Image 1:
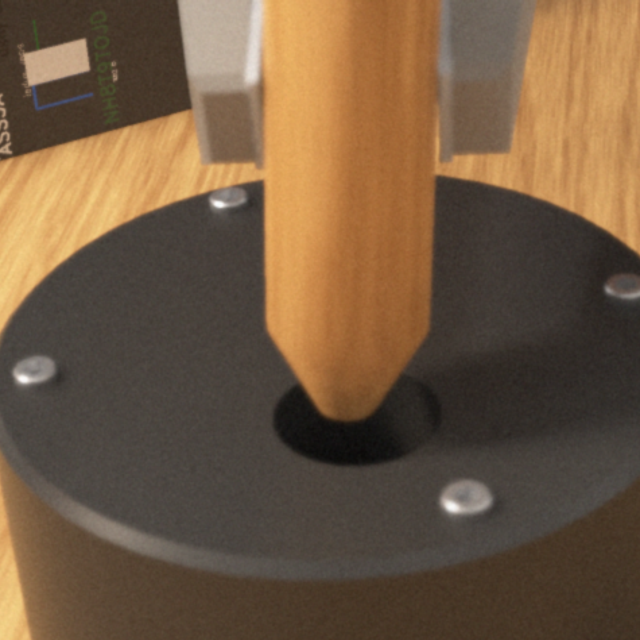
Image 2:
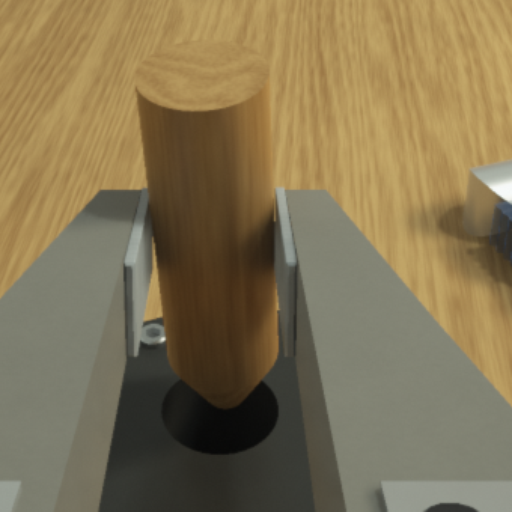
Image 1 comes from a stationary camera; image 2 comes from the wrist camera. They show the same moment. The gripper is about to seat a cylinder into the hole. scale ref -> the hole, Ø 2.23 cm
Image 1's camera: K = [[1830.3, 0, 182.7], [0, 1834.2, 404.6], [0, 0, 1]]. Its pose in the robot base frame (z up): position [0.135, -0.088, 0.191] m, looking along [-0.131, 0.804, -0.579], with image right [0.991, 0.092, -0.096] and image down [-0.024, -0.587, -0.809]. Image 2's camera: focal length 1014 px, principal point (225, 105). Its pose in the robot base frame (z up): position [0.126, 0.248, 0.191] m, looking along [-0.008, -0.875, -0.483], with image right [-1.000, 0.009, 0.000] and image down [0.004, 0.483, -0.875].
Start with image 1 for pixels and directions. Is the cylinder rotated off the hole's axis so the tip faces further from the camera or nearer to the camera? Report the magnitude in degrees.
nearer, 4°

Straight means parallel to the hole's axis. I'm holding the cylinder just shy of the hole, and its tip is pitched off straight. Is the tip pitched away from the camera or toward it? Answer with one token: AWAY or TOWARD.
TOWARD

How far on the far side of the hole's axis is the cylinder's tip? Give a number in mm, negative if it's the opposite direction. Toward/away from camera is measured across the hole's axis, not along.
-1

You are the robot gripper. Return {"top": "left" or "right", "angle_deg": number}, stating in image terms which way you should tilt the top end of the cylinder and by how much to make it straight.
{"top": "left", "angle_deg": 3}

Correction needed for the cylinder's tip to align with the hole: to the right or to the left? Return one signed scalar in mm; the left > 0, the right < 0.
-1

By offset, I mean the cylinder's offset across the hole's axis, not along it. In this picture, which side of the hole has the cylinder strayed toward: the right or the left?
It has strayed toward the left.

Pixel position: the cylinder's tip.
(347, 405)

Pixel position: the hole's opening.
(356, 414)

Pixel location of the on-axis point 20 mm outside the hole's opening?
(350, 286)

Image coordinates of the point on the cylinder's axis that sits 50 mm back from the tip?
(351, 38)

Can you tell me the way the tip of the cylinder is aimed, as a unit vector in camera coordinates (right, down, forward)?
[0.04, 0.85, 0.52]

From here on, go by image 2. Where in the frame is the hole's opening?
(220, 408)

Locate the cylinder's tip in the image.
(226, 392)

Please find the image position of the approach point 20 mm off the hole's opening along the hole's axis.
(219, 328)

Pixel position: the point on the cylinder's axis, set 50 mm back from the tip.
(210, 184)

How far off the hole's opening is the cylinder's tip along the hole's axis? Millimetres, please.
3 mm

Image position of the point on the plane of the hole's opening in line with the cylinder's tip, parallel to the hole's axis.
(226, 403)

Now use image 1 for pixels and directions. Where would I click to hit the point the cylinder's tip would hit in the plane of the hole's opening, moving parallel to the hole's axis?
(347, 421)

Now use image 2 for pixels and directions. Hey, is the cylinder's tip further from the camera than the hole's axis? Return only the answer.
yes

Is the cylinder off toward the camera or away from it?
away
